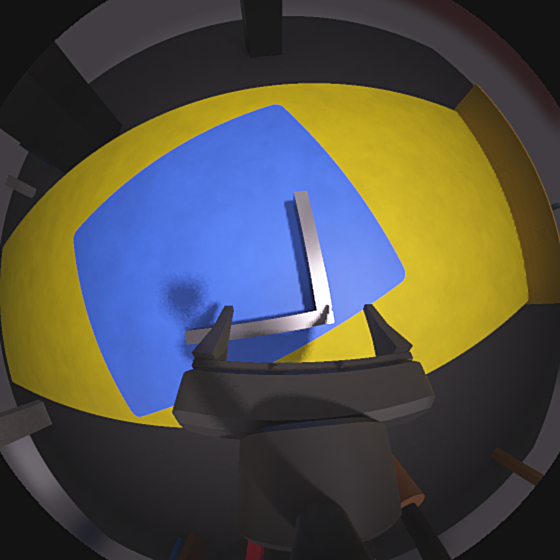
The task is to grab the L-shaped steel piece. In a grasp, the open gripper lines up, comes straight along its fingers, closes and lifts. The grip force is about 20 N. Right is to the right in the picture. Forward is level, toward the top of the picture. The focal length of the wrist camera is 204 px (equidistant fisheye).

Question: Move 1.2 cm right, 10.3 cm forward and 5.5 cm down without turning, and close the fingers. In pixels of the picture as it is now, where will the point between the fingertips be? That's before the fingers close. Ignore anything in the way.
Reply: (305, 208)

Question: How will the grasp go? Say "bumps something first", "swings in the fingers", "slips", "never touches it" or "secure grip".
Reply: swings in the fingers

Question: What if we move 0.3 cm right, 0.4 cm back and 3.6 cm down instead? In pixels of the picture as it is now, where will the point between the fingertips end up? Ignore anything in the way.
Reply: (299, 311)

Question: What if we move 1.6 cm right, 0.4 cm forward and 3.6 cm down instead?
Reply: (314, 301)

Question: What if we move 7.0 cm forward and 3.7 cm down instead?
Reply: (295, 232)

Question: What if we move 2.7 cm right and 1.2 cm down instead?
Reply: (332, 307)
